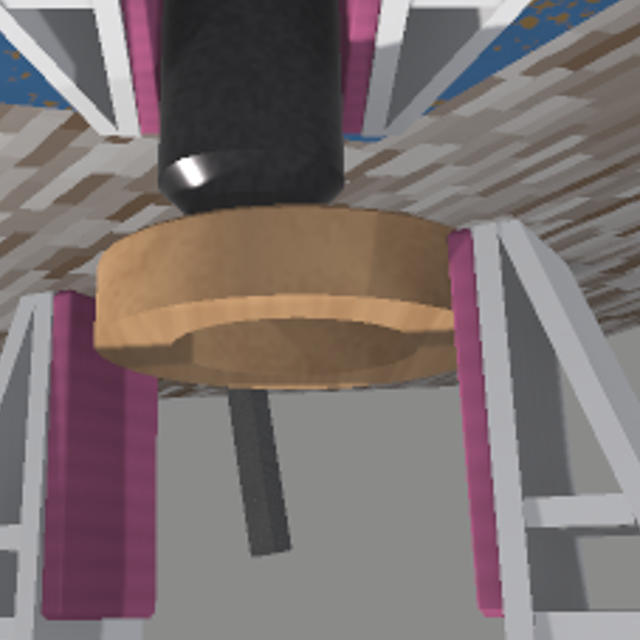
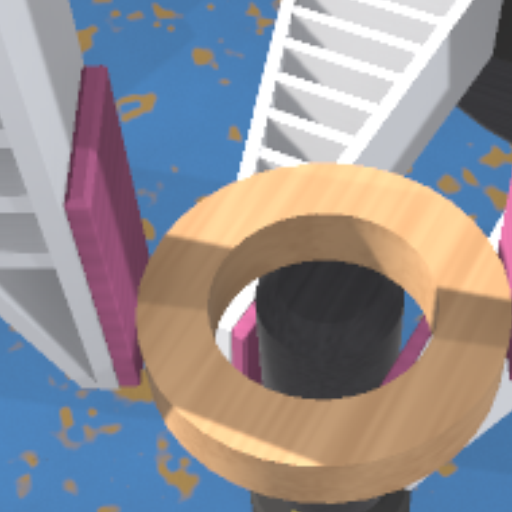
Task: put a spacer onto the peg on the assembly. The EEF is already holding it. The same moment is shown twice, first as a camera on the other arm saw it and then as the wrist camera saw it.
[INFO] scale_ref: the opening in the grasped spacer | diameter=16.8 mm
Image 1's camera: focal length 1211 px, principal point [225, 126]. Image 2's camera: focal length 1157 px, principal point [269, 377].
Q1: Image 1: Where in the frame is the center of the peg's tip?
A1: [250, 213]
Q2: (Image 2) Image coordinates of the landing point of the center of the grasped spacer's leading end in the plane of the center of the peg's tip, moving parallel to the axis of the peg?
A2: [323, 357]
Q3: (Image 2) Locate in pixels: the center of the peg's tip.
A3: [329, 281]
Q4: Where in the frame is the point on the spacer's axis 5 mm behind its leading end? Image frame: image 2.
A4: [322, 307]
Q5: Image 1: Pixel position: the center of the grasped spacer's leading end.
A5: [292, 269]
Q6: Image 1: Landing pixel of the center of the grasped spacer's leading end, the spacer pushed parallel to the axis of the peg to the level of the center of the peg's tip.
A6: [292, 246]
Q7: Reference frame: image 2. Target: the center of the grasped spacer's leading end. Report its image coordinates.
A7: [323, 345]
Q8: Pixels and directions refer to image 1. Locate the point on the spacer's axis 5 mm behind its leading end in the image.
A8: [294, 339]
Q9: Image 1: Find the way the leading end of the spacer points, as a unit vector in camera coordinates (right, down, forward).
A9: [0.01, -0.92, 0.40]
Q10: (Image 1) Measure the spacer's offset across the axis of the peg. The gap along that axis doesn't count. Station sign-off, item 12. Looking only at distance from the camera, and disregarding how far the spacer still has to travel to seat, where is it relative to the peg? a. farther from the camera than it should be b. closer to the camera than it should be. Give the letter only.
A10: a
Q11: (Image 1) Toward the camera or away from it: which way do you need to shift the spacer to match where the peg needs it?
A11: Toward
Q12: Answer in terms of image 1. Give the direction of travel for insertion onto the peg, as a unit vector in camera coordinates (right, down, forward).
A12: [0.01, -0.92, 0.40]
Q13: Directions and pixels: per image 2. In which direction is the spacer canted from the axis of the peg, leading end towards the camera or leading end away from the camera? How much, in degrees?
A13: 0°
